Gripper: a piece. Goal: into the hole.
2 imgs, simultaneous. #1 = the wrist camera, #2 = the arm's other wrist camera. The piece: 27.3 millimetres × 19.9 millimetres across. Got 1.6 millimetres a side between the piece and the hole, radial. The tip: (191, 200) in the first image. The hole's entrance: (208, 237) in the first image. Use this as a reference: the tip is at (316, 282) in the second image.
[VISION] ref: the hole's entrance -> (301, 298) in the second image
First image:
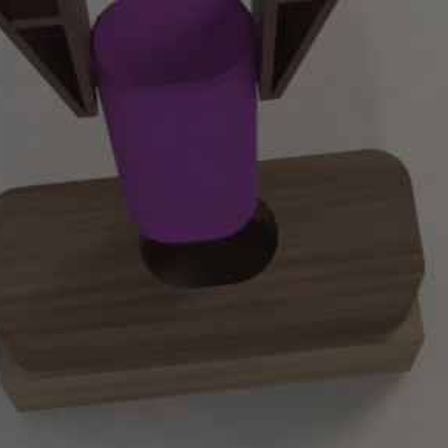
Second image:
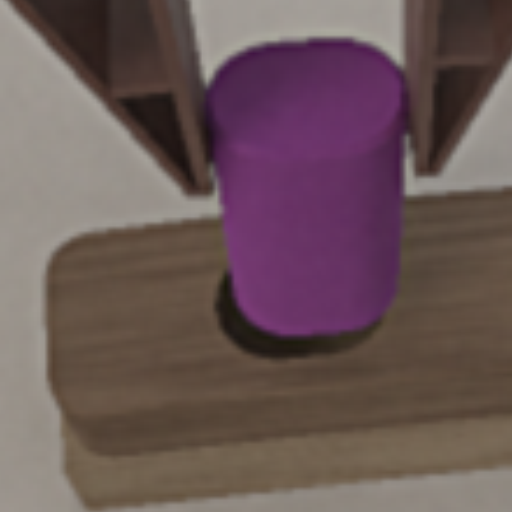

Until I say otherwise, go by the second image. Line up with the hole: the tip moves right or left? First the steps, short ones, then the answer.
Tip at (316, 282), hole at (301, 298)
Gap along the axis ≈ 11.5 mm
Pushed straight in, it lands at (319, 313)
Its miss has a component of 16.2 px right
Scale that way ≈ 5.78 px/mm
Offset = 16.2 / 5.78 = 2.8 mm
Answer: left
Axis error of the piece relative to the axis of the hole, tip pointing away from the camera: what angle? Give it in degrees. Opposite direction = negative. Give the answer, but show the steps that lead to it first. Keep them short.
Tip at (316, 282)
50 mm back along its center line: (307, 113)
If it were straight, that would be at (299, 110)
The difference has a component of 3.5 px closer to the camera
At about 6.0 px/mm, that's 3.5 / 6.0 = 0.6 mm
Its tail end leans asin(0.6 / 50) = 1° that way, so its tip points farther from the camera
Answer: 1
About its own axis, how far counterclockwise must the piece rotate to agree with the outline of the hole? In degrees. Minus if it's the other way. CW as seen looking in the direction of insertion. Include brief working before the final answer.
Across its tip, its midline runs from (242, 288) to (391, 276)
Matched to the hole, that would run from (242, 289) to (390, 275)
So it's rolled about 1° clockwise
Answer: 1
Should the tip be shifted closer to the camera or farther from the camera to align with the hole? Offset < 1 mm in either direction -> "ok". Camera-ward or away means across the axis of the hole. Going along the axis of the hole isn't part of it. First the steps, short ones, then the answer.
The second image: tip at (316, 282), hole at (301, 298)
The first image: tip at (191, 200), hole at (208, 237)
Let g be the gap along the axis, d the offset away from the second image's camera, and s the offset to the right in the second image
s ≈ 2.8 mm
In the second image it looks 2.3 mm out along the axis: 0.46 g + 0.89 d - 0.01 s = 2.3
In the first image it looks 7.8 mm out along the axis: 0.43 g - 0.9 d - 0.05 s = 7.8
Solving: g = 11.5 mm, d = -3.3 mm
Answer: farther
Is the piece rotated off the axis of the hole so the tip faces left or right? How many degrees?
1° left
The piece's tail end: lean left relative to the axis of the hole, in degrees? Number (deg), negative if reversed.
-1
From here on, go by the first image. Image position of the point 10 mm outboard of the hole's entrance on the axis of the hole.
(207, 216)
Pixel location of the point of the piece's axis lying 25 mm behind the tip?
(183, 135)
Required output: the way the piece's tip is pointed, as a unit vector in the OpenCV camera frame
[0.06, 0.27, 0.96]
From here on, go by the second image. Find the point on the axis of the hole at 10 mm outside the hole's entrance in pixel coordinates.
(298, 271)
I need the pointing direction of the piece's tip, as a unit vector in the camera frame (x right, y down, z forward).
[0.02, 0.25, 0.97]
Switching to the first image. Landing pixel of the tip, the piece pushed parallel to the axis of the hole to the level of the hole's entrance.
(193, 225)
